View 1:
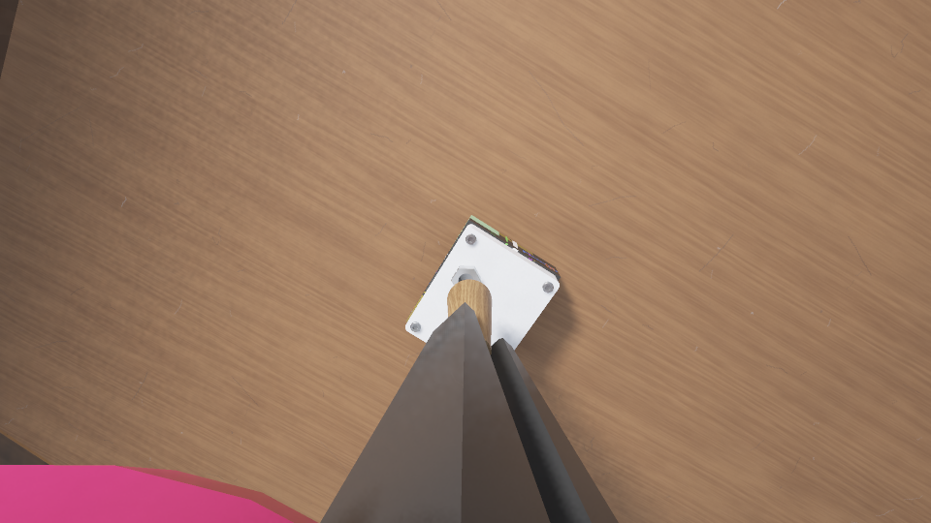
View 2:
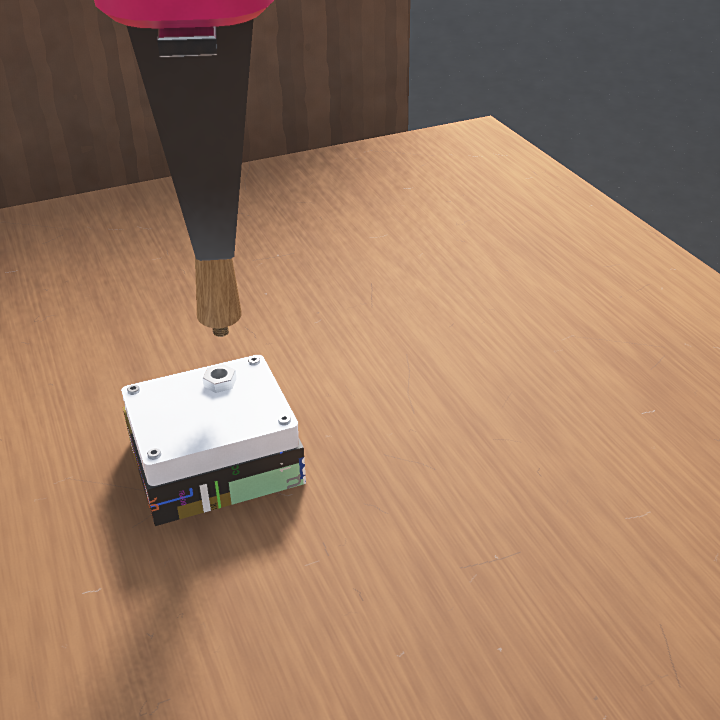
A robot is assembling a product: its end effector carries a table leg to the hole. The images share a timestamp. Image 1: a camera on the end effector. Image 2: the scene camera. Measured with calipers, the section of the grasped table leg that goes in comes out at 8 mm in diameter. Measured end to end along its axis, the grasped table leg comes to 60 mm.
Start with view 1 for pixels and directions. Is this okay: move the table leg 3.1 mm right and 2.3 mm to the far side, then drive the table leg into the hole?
No. That move goes the wrong way. Swing the table leg's tail end 5° left, pivoting on its tip. Move the table leg 3.1 mm left and 2.3 mm to the far side. Then push it straight in.
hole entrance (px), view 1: x=466, y=281
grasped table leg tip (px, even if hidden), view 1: x=469, y=292
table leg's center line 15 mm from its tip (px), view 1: x=469, y=304
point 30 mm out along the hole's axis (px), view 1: x=461, y=298
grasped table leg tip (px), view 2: x=221, y=332
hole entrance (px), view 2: x=219, y=373
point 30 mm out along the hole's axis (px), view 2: x=212, y=323
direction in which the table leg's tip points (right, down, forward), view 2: [-0.02, 0.75, 0.66]
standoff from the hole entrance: 25.4 mm
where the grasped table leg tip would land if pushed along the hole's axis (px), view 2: x=226, y=374
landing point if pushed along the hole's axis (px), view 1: x=472, y=278
